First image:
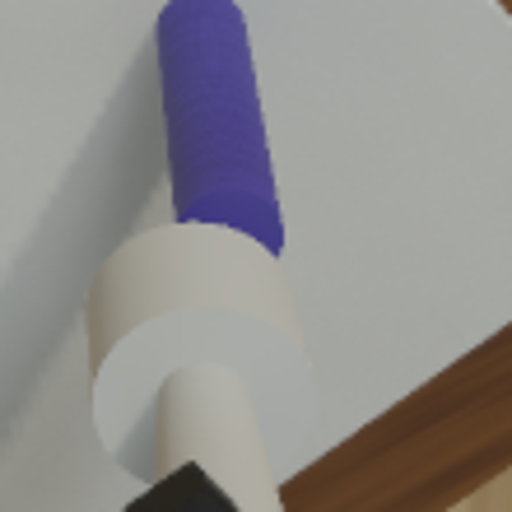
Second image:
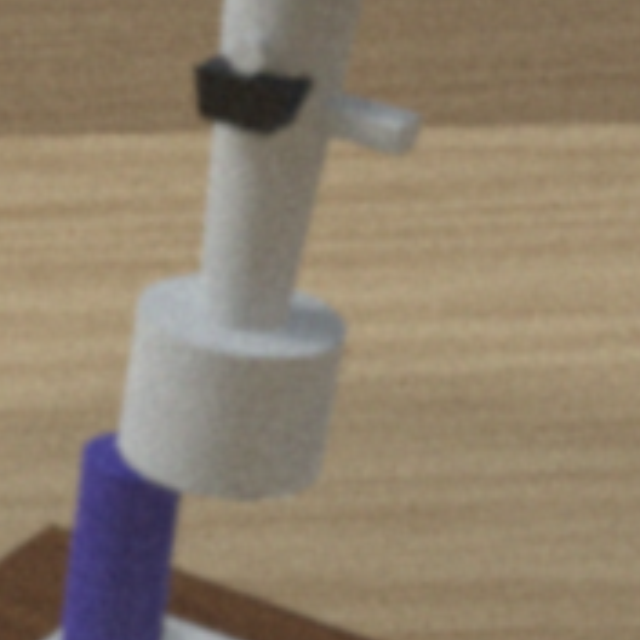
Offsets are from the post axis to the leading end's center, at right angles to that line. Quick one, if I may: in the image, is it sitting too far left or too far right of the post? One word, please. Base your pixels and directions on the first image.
left

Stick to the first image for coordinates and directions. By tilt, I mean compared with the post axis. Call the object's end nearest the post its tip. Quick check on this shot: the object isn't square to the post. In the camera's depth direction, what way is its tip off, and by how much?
Toward the camera, 2°

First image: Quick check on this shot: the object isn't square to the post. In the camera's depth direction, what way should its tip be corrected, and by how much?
Away from the camera, 2°

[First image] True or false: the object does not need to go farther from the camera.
True

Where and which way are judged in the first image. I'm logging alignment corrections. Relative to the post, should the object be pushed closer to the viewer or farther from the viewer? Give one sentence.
It should be pushed closer to the viewer.

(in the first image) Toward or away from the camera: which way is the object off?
Away from the camera
